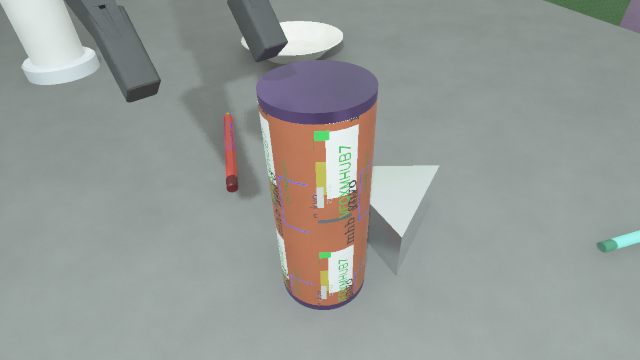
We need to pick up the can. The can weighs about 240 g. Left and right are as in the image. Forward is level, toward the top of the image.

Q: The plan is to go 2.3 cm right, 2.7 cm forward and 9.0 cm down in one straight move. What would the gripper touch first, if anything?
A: The can
